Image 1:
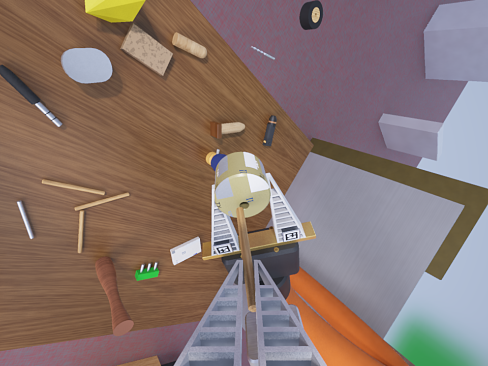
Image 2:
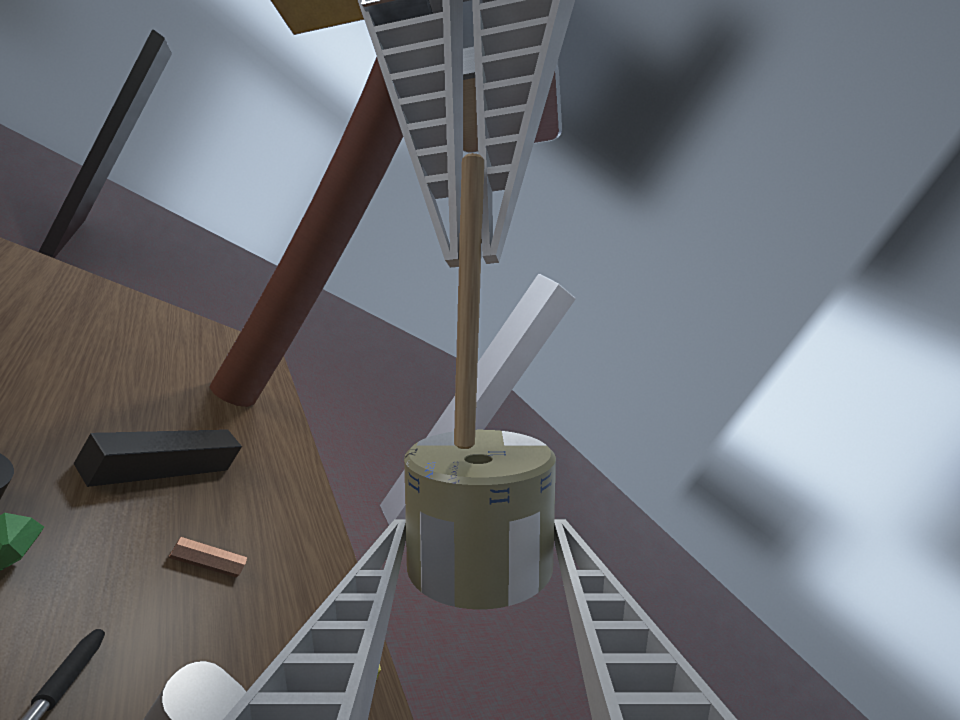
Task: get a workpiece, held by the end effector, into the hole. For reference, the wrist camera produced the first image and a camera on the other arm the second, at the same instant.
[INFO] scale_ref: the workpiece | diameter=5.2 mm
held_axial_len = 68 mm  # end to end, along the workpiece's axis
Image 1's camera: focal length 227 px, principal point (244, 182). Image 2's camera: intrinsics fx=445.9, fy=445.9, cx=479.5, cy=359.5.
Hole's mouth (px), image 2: (478, 458)
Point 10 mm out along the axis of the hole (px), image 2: (478, 419)
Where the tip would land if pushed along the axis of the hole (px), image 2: (464, 458)
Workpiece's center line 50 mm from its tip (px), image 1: (248, 273)
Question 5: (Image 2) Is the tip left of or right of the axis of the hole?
Left
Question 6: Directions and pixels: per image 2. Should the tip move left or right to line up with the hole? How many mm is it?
Right, 3 mm
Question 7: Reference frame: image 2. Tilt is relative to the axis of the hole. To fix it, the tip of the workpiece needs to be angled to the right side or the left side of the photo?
It needs to be angled to the right side.
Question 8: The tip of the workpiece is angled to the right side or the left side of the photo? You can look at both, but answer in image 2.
It is angled to the left side.
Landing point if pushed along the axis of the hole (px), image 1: (239, 206)
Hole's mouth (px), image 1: (244, 205)
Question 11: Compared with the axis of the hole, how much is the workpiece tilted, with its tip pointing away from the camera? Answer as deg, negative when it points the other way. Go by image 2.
-1
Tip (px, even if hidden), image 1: (239, 209)
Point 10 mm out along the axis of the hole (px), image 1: (245, 215)
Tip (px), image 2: (464, 447)
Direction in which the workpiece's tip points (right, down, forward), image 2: [-0.03, 0.99, 0.11]
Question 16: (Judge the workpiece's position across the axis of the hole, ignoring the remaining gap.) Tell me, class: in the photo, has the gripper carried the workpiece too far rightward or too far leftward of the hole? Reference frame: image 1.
It has carried it too far leftward.
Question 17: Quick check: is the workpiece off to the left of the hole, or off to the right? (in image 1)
It's off to the left.
